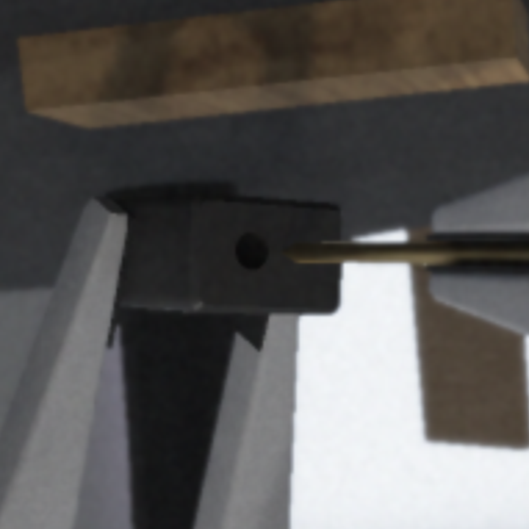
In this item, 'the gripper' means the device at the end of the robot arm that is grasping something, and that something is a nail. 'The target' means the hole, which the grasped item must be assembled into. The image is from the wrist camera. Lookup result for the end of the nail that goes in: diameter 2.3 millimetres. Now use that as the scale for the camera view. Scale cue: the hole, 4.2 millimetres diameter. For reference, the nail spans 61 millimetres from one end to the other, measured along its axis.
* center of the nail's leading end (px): (282, 251)
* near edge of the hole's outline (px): (235, 250)
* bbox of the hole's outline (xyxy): [235, 232, 268, 270]
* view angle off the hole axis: 29°
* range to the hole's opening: 16.3 cm
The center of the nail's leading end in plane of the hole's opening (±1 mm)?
yes
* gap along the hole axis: 0.1 mm
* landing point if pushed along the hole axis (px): (282, 251)
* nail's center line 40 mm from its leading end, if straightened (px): (507, 254)
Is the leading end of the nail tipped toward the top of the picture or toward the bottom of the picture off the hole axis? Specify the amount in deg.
0°
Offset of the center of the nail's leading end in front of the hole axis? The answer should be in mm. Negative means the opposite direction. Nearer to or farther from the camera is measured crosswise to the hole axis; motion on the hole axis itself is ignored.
-3.9
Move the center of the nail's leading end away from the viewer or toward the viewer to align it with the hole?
toward
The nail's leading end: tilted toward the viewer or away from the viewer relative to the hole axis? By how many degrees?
0°
